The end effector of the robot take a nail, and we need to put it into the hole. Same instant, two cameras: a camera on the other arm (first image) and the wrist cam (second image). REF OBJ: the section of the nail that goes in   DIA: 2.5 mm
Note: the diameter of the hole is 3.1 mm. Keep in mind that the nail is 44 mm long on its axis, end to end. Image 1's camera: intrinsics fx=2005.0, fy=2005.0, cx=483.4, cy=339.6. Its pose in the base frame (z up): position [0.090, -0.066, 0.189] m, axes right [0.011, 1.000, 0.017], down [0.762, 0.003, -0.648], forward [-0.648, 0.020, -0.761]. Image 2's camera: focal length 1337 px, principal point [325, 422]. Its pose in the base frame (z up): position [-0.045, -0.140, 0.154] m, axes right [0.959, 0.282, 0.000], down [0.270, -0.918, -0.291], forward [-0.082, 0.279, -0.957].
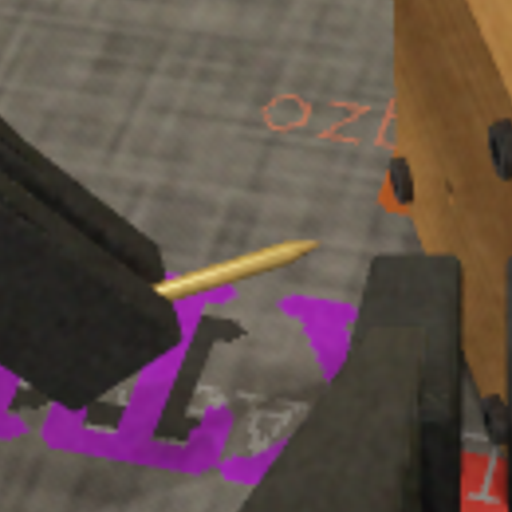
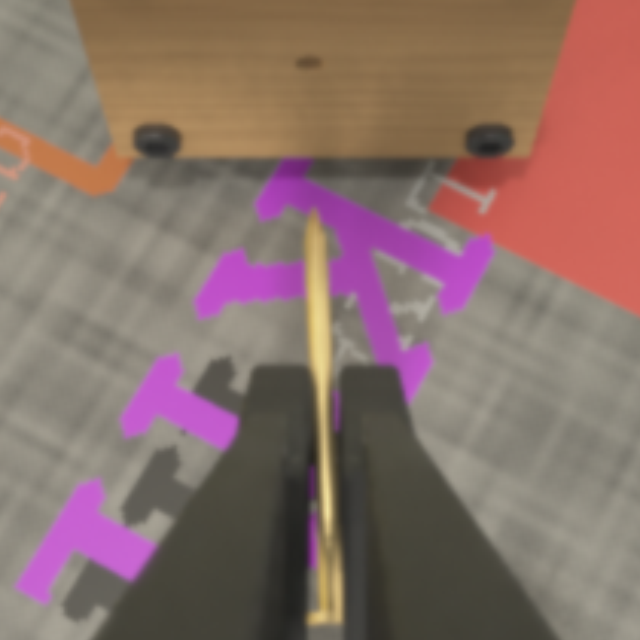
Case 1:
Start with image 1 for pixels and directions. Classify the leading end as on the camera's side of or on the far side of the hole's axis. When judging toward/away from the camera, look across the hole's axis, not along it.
Far side

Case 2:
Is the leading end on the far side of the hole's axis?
Yes

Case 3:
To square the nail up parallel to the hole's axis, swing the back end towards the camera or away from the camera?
Towards

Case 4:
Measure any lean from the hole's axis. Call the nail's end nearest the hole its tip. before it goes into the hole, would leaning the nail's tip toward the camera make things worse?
yes

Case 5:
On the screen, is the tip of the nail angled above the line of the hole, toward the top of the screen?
Yes

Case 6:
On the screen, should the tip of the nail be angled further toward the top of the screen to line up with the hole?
No

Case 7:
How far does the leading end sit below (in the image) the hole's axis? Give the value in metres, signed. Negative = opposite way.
0.0025

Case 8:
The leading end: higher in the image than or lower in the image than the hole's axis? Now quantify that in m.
0.0025 m lower
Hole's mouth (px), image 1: [450, 193]
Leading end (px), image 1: [320, 243]
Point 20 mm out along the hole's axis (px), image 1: [276, 229]
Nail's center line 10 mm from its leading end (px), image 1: [234, 270]
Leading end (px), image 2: [313, 207]
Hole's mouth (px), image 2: [309, 64]
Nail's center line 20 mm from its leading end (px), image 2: [322, 391]
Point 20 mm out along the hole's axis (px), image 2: [309, 235]
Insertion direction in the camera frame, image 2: [0.00, -0.96, 0.29]
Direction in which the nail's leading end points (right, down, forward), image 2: [-0.04, -0.98, 0.19]
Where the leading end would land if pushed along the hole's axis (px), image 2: [314, 80]
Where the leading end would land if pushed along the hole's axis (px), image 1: [451, 215]

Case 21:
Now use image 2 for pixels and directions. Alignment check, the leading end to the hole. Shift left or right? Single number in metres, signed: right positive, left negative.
-0.0005

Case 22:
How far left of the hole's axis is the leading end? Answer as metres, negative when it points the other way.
-0.0005

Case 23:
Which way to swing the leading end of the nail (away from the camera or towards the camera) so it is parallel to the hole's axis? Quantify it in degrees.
6.2 degrees away

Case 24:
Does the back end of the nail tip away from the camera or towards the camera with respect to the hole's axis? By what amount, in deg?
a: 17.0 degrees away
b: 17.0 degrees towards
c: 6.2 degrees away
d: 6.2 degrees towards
c

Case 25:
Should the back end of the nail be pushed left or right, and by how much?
Left, 2.6°

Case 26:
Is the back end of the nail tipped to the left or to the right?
right

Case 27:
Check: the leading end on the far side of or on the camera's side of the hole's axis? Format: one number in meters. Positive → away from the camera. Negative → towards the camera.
0.0031
